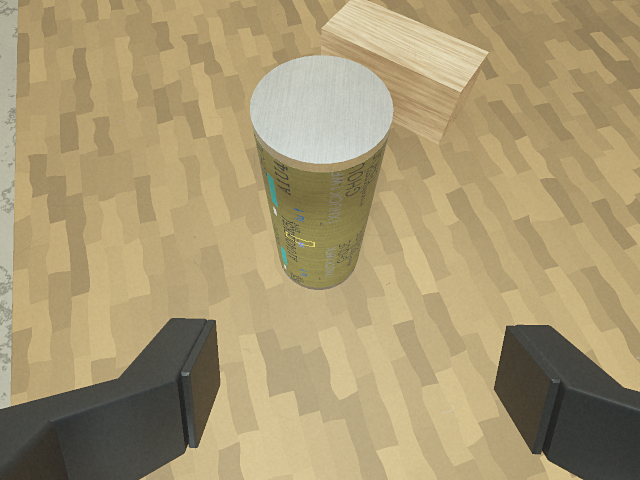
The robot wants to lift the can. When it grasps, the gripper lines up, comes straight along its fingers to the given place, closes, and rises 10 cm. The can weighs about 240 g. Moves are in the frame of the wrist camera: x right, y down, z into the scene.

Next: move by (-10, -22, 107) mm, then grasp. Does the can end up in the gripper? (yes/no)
no

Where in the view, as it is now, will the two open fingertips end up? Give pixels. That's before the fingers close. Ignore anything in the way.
(252, 248) and (382, 251)

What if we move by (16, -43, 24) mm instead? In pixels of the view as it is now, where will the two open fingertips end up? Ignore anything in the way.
(293, 185) and (516, 189)

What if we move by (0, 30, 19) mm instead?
(236, 438) and (468, 442)

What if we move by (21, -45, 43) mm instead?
(311, 185) and (503, 189)

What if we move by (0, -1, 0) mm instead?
(218, 348) and (498, 354)
